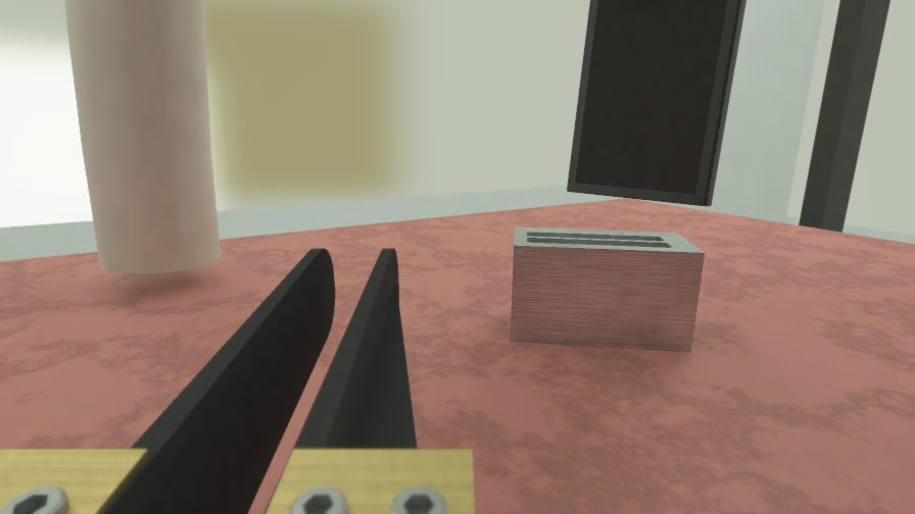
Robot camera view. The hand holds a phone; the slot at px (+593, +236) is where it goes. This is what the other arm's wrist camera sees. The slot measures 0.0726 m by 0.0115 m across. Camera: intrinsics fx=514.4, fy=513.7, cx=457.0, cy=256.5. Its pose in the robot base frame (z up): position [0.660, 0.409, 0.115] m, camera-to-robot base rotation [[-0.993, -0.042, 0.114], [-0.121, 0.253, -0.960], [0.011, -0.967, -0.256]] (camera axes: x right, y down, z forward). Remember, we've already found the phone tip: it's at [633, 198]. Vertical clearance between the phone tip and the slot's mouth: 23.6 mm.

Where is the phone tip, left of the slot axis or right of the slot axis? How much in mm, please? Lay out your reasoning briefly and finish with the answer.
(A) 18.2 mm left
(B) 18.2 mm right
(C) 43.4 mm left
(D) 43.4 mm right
Tip at [633, 198], slot at [593, 236]
Gap along the axis ≈ 23.6 mm
Pushed straight in, it lands at [628, 244]
Its miss has a component of 35.9 px right
Scale that way ≈ 1.97 px/mm
Offset = 35.9 / 1.97 = 18.2 mm
So: B
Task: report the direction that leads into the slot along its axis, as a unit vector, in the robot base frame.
[0.00, 0.00, -1.00]
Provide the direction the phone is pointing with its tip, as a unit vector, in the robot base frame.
[0.07, 0.10, -0.99]
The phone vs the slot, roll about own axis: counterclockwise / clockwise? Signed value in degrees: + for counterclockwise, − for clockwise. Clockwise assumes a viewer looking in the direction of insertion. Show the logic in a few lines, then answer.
Across its tip, its midline runs from [571, 191] to [707, 206]
Matched to the slot, that would run from [562, 191] to [705, 205]
So it's rolled about 34° clockwise
So: -34
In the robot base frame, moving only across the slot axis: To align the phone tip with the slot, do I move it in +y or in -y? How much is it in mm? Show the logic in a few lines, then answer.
Move right ≈ -18.3 mm, along [-0.98, 0.18, 0.00]
Move away from the camera ≈ 13.1 mm, along [-0.18, -0.98, 0.00]
y: -18.3 × 0.18 + 13.1 × -0.98 = -16.1 mm
So: -y, 16.1 mm
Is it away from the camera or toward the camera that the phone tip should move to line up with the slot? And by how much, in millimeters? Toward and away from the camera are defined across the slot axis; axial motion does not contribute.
Unclear from this view: probably between 10.0 mm away and 22.0 mm away. A closer look or another angle would help.
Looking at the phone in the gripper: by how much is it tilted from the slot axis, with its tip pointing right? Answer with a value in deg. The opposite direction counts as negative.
-3
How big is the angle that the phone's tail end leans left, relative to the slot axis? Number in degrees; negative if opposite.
-3
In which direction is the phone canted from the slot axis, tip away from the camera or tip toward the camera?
Toward
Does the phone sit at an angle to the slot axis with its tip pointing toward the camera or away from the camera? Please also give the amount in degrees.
Toward, 6°
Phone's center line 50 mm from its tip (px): [648, 95]
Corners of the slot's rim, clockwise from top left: [526, 231], [659, 236], [665, 241], [526, 236]
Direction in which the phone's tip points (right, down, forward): [-0.09, 0.98, 0.17]
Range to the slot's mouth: 29.1 cm
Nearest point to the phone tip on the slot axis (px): [596, 193]
